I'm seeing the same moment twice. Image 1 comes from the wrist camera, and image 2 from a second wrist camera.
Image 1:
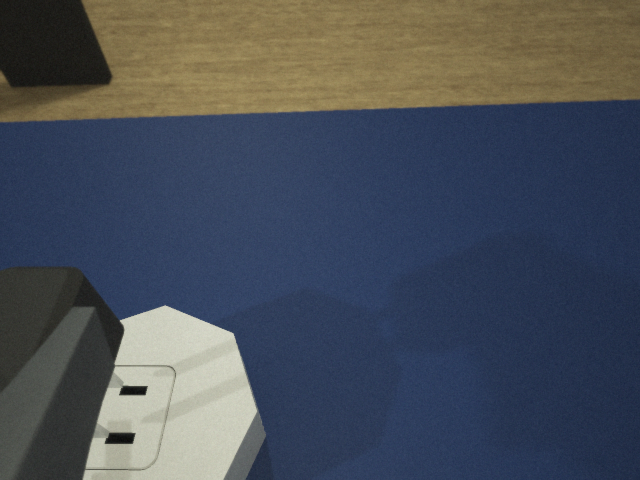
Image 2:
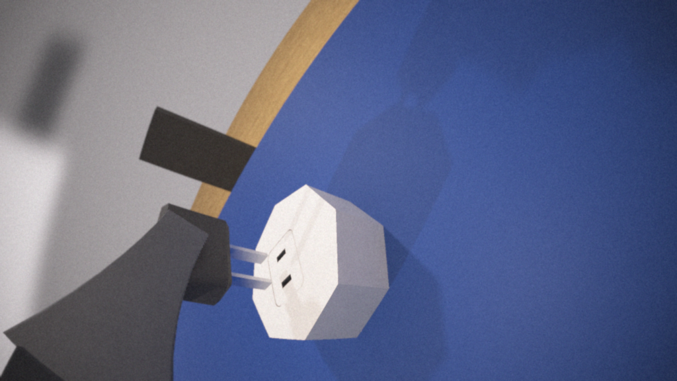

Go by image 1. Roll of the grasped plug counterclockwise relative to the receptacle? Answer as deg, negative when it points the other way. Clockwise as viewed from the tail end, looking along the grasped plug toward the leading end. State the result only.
0.4
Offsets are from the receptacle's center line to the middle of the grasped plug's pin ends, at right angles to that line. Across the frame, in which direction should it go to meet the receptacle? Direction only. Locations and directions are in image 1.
right
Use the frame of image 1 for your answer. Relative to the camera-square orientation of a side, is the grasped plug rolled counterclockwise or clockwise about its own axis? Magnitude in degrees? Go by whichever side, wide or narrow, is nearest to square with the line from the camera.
Counterclockwise, 31.6°
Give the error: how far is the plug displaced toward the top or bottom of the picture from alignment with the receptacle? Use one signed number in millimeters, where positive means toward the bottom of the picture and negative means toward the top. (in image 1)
+1 mm
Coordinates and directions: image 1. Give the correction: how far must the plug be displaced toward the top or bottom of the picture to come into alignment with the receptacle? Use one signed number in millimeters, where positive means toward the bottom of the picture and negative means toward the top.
-1 mm
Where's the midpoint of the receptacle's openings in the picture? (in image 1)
(127, 413)
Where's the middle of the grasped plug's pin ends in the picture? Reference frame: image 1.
(104, 409)
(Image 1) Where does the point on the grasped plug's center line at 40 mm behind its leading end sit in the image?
(22, 344)
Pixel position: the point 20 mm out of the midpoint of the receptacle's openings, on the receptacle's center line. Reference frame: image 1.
(97, 388)
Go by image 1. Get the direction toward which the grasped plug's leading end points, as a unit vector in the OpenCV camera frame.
[0.00, 0.62, 0.78]
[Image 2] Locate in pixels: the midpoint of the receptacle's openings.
(283, 267)
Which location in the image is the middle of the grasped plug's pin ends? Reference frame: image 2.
(266, 271)
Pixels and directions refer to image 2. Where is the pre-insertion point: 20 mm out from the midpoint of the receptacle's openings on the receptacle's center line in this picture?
(238, 259)
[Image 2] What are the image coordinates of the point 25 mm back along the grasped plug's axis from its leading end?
(208, 259)
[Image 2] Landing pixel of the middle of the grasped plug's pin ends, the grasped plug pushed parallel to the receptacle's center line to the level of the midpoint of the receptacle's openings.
(279, 273)
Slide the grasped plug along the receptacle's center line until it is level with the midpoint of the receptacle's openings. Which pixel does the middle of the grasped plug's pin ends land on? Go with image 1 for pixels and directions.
(113, 416)
